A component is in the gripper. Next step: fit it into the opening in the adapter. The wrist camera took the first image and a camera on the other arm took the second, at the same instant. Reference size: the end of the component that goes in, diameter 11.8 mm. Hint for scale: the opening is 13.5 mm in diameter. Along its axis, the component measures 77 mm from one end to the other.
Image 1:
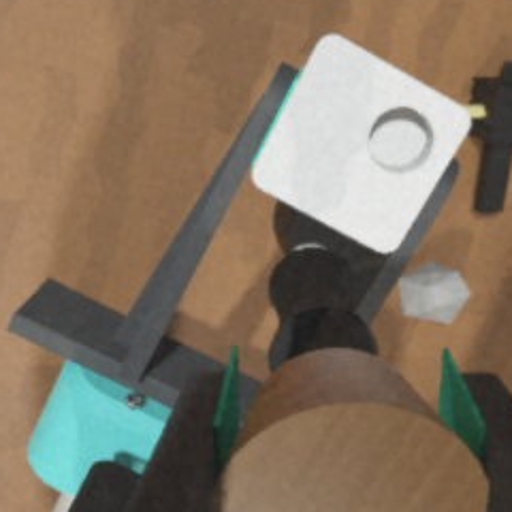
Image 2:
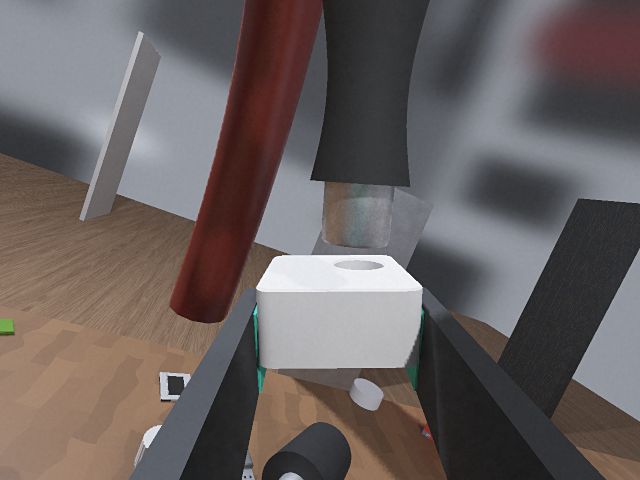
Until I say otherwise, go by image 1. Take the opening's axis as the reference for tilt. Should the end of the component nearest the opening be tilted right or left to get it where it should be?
right
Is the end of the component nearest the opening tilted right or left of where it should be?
left
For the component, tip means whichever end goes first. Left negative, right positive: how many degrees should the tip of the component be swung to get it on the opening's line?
3°
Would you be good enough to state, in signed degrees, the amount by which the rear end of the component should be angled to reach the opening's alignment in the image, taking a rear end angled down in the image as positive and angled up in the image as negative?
-3°
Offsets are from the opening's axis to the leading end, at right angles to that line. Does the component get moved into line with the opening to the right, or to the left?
right
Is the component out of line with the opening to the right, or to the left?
left
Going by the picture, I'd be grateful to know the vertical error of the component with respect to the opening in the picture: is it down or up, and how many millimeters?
Down, 24.9 mm
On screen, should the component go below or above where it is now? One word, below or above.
above
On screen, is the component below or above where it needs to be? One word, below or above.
below
